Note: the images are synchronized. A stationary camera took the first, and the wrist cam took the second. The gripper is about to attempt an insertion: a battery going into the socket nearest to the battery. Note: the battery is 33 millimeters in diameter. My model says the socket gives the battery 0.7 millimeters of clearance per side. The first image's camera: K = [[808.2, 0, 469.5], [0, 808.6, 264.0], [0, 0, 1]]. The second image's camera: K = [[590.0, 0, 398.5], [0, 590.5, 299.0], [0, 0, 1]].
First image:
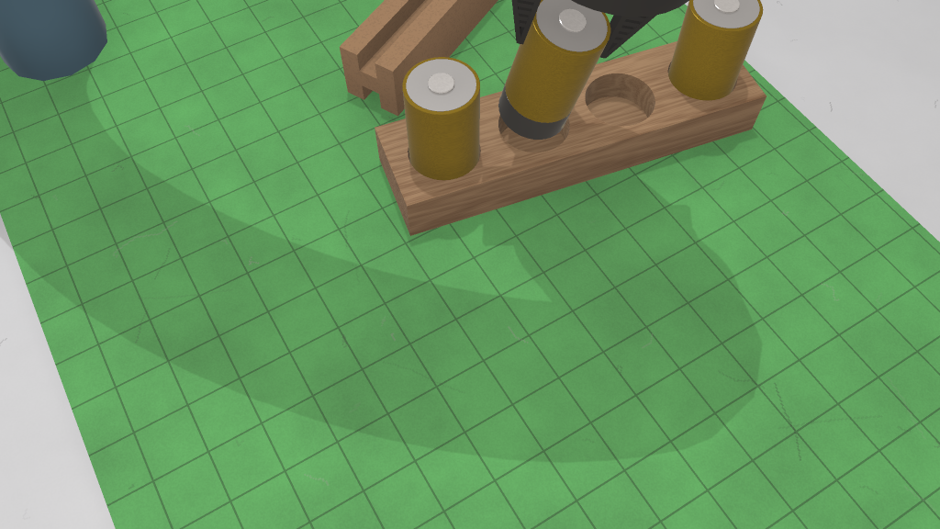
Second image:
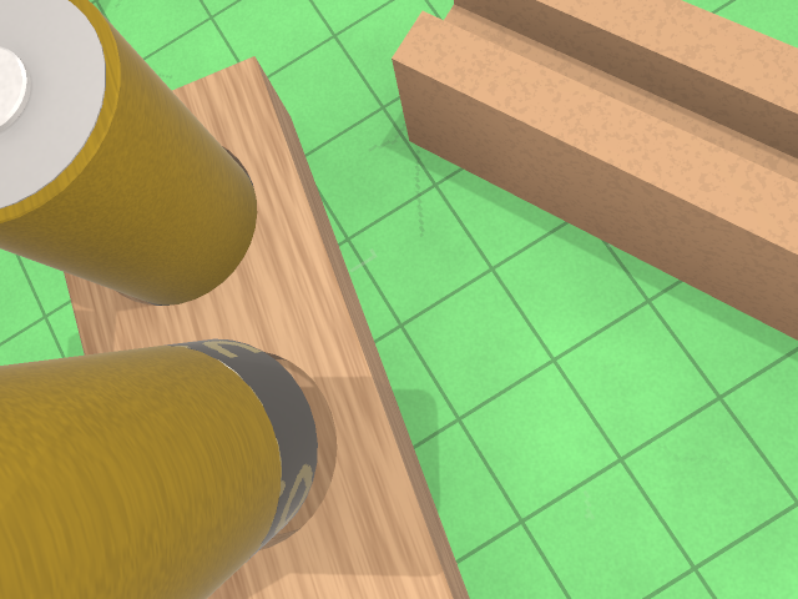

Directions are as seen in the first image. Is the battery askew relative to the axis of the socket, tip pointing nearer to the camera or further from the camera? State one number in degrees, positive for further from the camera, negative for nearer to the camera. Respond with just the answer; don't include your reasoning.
5
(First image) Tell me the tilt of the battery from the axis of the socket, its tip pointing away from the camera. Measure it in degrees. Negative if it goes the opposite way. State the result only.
5
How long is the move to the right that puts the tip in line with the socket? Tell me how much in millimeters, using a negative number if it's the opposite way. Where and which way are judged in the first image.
1.3
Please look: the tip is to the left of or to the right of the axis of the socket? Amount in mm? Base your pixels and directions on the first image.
1.3 mm left
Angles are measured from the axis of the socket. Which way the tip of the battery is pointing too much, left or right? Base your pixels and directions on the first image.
It points too much to the left.
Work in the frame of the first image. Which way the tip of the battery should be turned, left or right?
It should be turned to the right.
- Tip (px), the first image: (532, 110)
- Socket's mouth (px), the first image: (534, 124)
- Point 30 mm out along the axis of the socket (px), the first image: (538, 79)
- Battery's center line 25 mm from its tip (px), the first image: (547, 77)
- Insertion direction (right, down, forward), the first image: [0.00, 0.52, 0.86]
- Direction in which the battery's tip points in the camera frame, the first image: [-0.19, 0.41, 0.89]
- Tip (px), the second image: (220, 442)
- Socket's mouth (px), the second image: (240, 448)
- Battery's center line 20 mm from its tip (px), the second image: (139, 480)
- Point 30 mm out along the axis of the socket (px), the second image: (149, 459)
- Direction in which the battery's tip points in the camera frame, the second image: [0.21, 0.00, 0.98]
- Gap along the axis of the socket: 9.5 mm
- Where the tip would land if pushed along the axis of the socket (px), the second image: (242, 440)
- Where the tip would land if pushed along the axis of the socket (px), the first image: (531, 123)
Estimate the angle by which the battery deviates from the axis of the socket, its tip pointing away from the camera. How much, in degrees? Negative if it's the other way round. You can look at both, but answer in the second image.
-7
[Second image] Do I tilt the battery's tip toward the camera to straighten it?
No.
